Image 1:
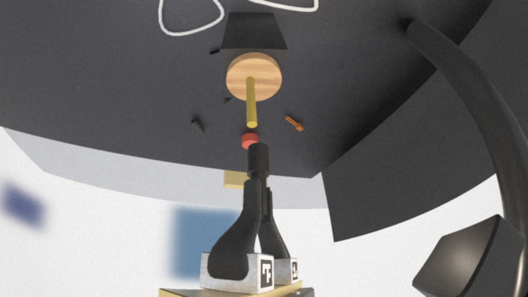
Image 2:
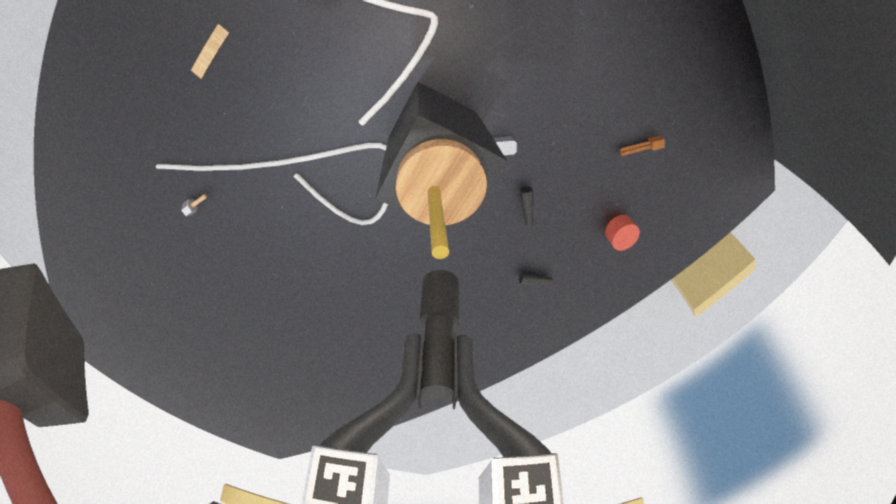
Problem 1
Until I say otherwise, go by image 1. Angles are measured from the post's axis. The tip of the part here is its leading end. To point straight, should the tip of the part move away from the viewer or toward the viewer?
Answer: toward
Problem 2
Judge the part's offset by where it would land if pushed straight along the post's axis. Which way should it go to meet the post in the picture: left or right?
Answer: Left
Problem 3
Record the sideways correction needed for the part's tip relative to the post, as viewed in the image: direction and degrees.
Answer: Left, 3°
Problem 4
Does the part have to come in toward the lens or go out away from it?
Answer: out
